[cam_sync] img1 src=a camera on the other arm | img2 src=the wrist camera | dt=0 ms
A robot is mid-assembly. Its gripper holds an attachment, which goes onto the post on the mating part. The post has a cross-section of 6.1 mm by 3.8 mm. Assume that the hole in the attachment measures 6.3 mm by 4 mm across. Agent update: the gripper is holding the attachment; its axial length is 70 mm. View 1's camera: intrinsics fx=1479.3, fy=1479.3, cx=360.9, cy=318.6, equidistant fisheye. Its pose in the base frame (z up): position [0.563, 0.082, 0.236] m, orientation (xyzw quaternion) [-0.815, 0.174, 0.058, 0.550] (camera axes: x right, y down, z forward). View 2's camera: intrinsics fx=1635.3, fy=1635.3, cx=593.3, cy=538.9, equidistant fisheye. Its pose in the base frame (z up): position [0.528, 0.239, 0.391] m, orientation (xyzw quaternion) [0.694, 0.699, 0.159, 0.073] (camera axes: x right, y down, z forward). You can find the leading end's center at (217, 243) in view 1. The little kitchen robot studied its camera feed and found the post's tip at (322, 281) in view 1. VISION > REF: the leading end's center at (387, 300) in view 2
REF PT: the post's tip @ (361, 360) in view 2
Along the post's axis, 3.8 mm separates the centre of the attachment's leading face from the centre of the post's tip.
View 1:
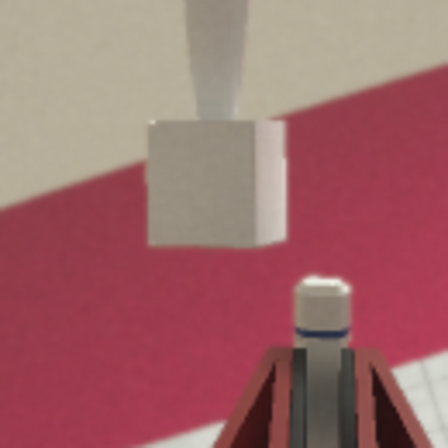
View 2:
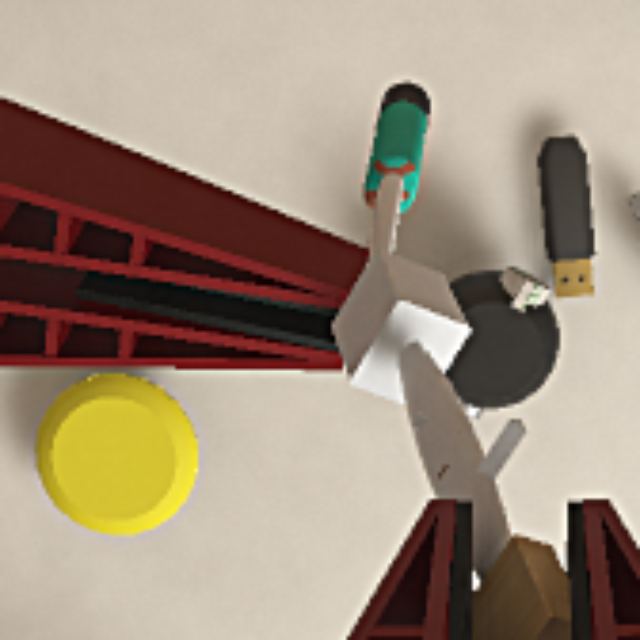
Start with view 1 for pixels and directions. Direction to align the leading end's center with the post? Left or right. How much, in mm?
11.6 mm right

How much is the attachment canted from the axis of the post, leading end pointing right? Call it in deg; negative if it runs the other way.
0

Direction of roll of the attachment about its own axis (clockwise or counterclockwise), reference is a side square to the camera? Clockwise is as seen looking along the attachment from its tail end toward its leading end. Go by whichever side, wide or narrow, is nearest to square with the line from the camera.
clockwise

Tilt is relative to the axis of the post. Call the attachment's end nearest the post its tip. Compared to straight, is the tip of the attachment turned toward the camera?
Yes

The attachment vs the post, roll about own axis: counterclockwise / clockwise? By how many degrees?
14° clockwise

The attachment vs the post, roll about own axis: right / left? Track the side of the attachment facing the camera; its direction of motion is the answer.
left

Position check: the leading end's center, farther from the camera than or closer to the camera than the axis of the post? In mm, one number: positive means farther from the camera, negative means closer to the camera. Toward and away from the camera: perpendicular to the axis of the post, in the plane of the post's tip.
2.0

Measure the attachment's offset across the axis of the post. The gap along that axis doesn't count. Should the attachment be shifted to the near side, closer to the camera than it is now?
Yes

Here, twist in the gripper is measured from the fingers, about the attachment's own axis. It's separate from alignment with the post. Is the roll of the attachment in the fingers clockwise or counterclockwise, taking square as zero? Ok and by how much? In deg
32° clockwise
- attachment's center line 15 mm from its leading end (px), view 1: (216, 108)
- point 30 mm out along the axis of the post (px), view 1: (325, 15)
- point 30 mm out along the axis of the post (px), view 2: (340, 487)
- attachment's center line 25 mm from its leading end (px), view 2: (431, 407)
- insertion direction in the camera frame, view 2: [-0.04, -0.59, 0.81]
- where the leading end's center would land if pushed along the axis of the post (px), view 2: (389, 287)
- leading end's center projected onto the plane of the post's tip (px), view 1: (218, 275)
